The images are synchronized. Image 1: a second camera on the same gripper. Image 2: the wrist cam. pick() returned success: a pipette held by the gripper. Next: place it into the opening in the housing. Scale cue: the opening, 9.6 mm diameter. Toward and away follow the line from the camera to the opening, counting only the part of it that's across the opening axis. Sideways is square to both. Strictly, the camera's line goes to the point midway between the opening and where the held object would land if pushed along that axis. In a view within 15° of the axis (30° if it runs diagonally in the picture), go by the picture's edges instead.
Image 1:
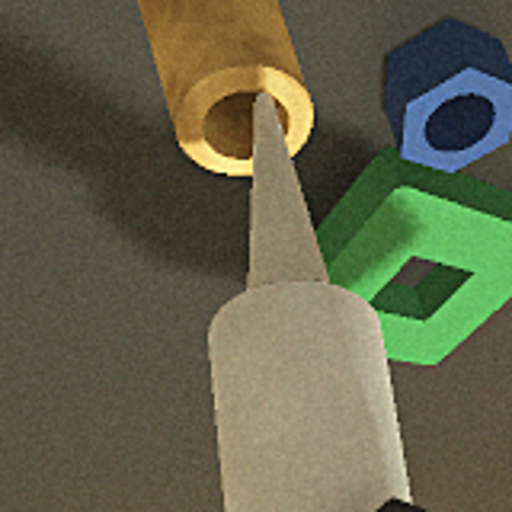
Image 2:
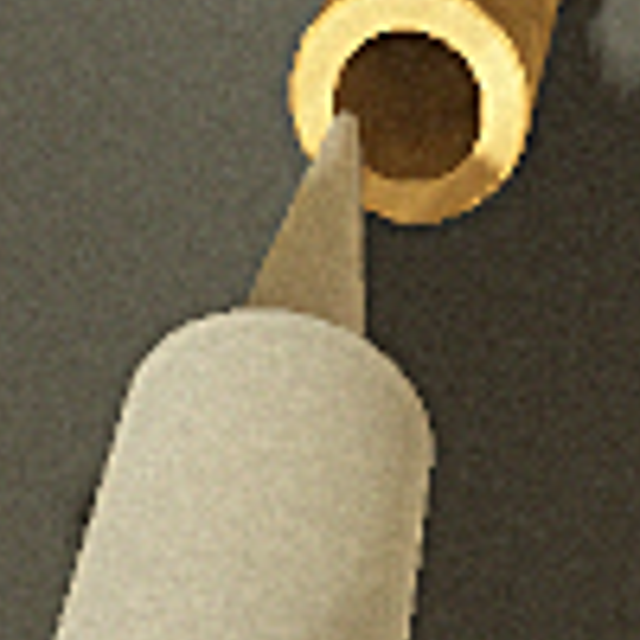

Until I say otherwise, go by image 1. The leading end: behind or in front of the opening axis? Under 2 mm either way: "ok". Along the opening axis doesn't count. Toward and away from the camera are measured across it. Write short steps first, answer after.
Image 1: leading end at (264, 99), opening at (246, 126)
Image 2: leading end at (345, 126), opening at (408, 108)
Let g be the gap along the axis, d the offset away from image 1's camera, and s the offset to the right in image 1
s ≈ 2.7 mm
In image 1 it looks -2.0 mm out along the axis: 0.73 g + 0.68 d - 0.01 s = -2.0
In image 2 it looks 2.5 mm out along the axis: 0.38 g - 0.91 d - 0.19 s = 2.5
Solving: g = 0.3 mm, d = -3.2 mm
Final answer: In front
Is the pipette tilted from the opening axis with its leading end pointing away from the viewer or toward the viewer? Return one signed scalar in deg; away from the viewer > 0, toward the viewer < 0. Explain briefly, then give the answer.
If it were straight, the pipette would be seen about 46° from end-on
It's seen about 40° from end-on
Its rear end leans 46 - 40 = 6° toward the viewer, so its leading end points away from the viewer
Final answer: +6
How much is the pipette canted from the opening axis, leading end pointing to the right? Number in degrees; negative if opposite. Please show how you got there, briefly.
Leading end at (264, 99)
30 mm back along its center line: (295, 331)
If it were straight, that would be at (340, 342)
The difference has a component of 39.7 px to the left
At about 10.29 px/mm, that's 39.7 / 10.29 = 3.9 mm
Its rear end leans asin(3.9 / 30) = 7° that way, so its leading end points to the right
Final answer: +7
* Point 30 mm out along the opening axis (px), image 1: (319, 363)
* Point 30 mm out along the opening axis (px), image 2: (323, 328)
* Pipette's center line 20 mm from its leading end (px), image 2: (305, 316)
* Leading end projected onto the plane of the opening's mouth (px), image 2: (346, 124)
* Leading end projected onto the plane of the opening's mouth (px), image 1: (263, 97)
